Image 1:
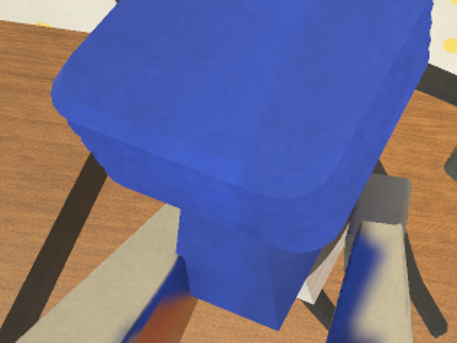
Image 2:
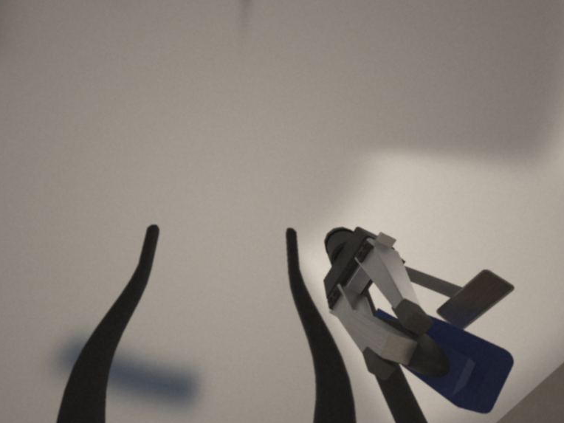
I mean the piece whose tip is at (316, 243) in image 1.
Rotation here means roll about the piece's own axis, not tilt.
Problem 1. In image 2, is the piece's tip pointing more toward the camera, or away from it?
Toward

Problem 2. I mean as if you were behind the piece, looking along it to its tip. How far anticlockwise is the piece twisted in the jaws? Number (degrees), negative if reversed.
-15

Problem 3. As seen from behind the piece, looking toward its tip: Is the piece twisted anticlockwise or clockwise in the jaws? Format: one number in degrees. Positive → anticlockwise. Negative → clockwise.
-15

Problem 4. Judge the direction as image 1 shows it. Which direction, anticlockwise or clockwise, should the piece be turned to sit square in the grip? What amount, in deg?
Anticlockwise, 15°

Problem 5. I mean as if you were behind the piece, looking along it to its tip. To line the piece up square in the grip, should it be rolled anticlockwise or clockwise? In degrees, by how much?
Anticlockwise, 15°
